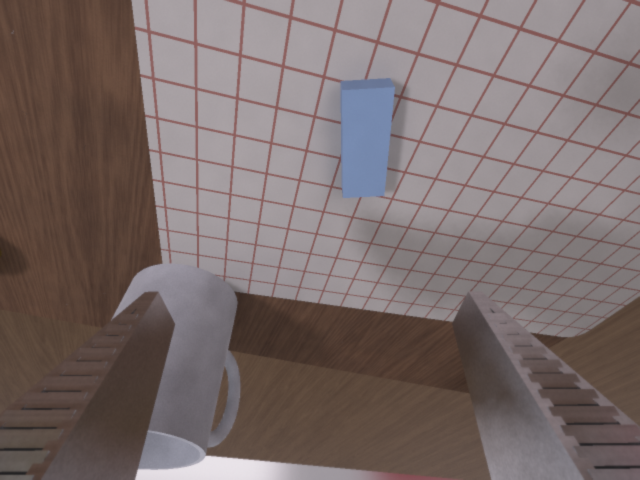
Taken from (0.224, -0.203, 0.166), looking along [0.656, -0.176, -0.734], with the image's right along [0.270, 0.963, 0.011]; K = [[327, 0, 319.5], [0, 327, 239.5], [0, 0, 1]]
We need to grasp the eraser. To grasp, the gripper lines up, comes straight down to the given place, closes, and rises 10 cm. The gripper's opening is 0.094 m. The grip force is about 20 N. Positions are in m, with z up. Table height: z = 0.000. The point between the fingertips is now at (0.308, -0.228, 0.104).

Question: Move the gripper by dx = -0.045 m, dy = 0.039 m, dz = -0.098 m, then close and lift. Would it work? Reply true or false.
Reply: false

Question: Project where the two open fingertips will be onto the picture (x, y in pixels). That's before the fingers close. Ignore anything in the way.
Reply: (263, 43) and (480, 45)

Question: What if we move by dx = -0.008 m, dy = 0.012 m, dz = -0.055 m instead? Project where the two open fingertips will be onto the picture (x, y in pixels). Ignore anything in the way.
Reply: (225, 184) and (448, 185)

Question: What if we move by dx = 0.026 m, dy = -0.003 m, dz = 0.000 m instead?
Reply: (200, 350) and (450, 349)

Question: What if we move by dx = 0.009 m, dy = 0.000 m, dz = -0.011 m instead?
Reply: (192, 298) and (449, 297)
